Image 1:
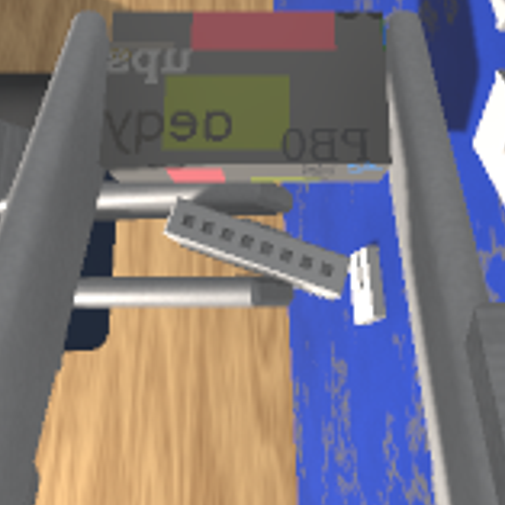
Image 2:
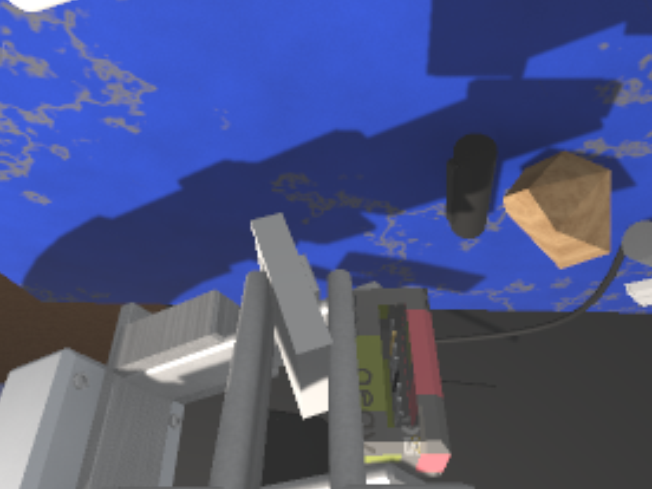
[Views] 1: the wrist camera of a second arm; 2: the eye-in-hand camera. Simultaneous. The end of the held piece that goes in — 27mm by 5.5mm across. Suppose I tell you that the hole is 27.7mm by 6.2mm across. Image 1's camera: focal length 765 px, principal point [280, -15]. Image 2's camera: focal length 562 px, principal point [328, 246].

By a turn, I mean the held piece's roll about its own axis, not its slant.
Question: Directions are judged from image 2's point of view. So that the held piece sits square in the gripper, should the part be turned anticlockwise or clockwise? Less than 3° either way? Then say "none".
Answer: Clockwise

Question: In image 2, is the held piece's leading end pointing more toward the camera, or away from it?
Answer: Away
